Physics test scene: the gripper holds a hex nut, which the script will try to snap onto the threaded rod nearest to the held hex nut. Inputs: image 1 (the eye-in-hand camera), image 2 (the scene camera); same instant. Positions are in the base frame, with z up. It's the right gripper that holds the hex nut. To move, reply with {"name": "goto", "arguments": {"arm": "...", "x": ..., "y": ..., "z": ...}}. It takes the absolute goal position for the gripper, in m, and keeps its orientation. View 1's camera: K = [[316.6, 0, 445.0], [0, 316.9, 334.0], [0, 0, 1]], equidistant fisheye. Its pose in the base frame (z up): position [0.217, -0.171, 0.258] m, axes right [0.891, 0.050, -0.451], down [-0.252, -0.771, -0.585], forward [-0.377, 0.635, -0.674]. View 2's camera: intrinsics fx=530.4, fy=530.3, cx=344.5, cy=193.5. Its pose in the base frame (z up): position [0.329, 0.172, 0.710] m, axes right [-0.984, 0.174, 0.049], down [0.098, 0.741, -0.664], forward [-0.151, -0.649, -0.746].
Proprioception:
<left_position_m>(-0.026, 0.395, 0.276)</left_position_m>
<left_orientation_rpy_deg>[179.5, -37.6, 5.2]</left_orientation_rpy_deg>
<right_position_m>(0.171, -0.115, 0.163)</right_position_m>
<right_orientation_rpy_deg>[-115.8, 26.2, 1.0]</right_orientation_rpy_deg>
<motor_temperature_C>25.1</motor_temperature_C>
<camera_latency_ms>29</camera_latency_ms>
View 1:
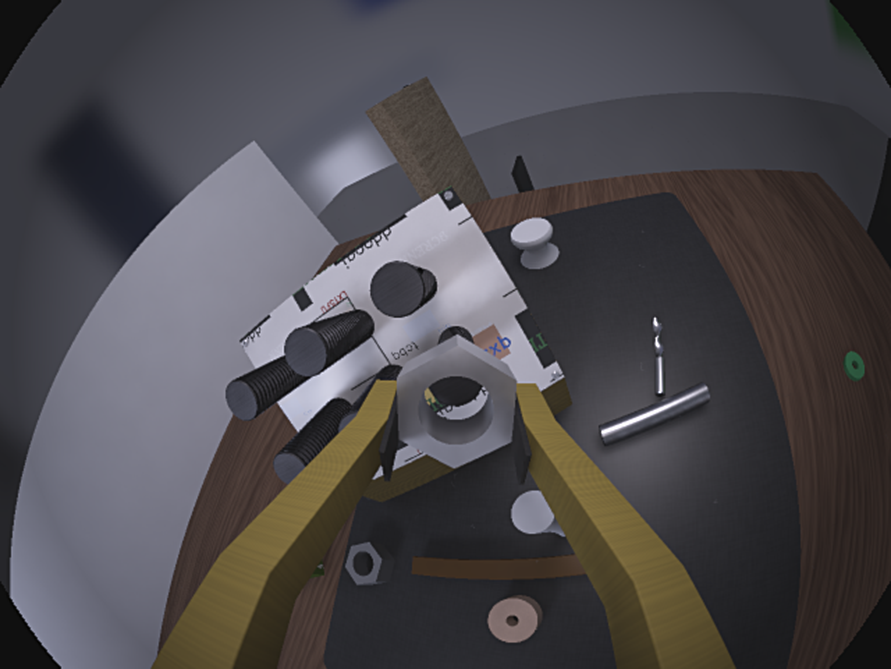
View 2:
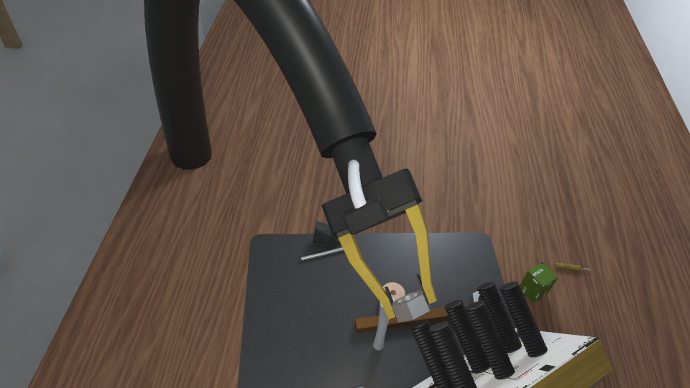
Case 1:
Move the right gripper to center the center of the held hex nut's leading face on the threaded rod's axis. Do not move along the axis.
{"name": "goto", "arguments": {"arm": "right", "x": 0.171, "y": -0.115, "z": 0.163}}

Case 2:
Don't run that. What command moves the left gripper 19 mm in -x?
{"name": "goto", "arguments": {"arm": "left", "x": -0.045, "y": 0.395, "z": 0.276}}
